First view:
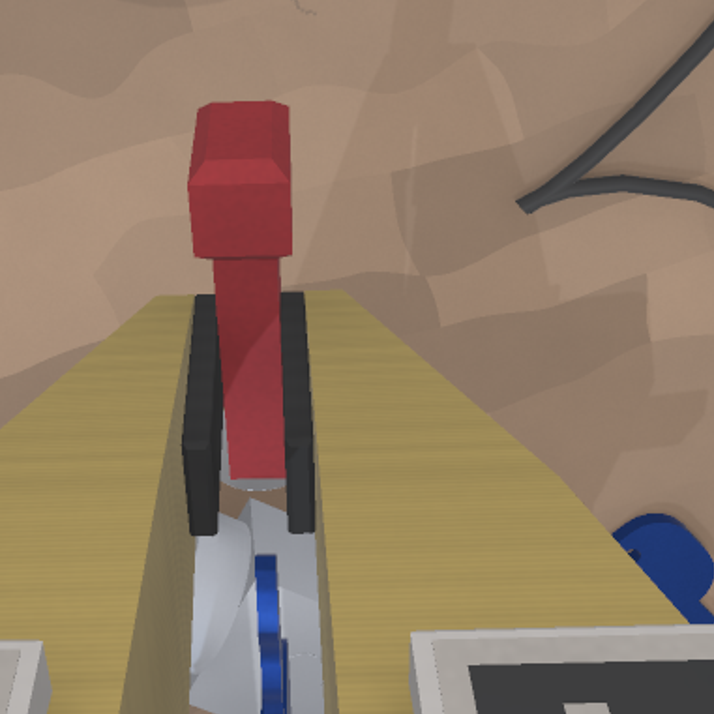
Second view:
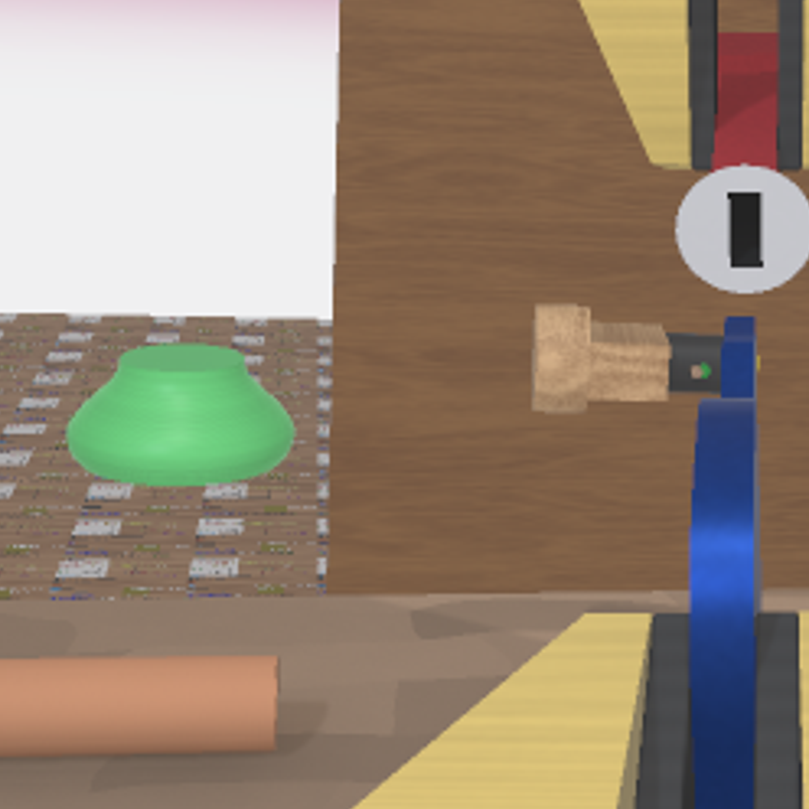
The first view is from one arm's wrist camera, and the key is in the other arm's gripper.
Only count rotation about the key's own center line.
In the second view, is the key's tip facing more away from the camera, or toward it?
Away
